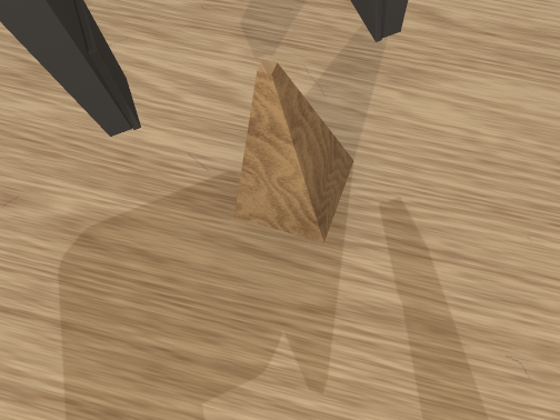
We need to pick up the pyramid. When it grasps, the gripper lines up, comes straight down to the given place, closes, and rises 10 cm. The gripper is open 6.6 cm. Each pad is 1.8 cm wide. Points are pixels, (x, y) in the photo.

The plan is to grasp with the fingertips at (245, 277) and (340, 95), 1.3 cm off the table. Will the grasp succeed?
Yes.
